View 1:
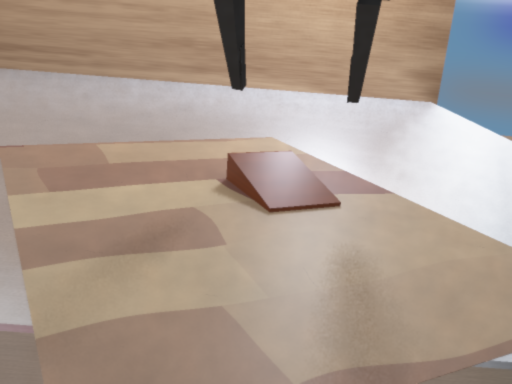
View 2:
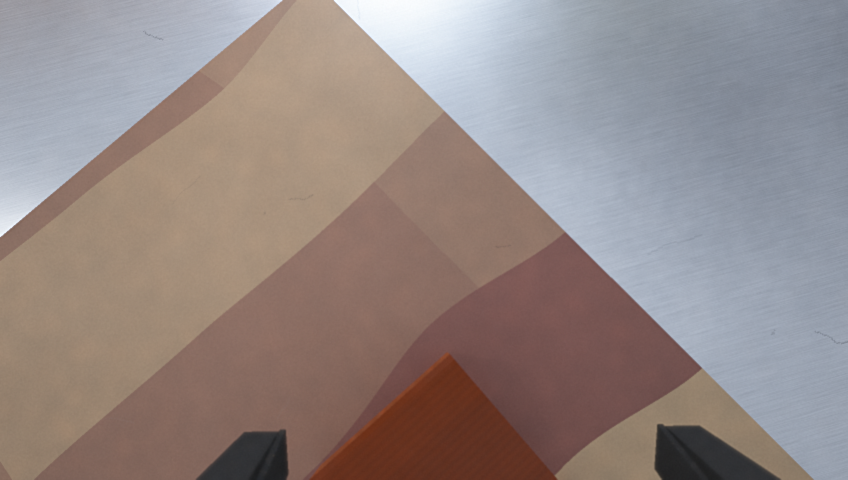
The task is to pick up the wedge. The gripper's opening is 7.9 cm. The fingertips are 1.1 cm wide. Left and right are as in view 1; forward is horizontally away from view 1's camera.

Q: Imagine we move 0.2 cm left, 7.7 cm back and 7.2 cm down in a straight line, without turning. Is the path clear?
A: No.
